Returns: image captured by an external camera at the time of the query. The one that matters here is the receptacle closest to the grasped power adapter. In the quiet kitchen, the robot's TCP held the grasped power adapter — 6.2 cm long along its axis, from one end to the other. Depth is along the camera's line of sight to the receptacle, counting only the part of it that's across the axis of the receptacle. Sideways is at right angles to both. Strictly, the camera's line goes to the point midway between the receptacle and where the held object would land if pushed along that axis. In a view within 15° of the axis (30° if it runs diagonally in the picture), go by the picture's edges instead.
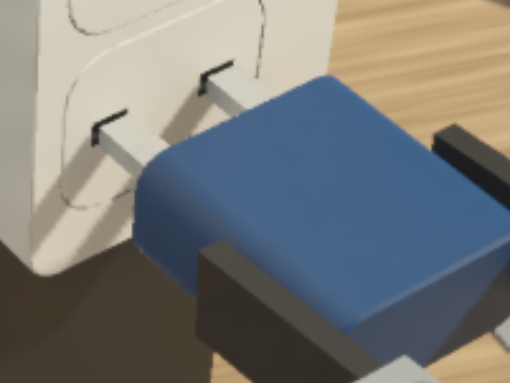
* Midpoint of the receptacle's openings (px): (163,102)
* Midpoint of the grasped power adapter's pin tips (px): (167,103)
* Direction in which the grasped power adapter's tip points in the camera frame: [-0.57, -0.58, 0.58]
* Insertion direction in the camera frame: [-0.57, -0.59, 0.57]
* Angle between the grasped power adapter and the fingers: 5 degrees
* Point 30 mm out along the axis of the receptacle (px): (284,204)

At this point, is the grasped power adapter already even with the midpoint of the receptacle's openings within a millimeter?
Yes
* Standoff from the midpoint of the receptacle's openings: 0.5 mm
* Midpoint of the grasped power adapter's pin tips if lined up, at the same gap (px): (165,104)
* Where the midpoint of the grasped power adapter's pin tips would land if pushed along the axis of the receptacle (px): (165,101)

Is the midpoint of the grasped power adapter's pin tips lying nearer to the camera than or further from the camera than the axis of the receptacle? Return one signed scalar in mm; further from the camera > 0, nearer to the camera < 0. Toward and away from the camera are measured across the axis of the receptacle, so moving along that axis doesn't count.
0.2
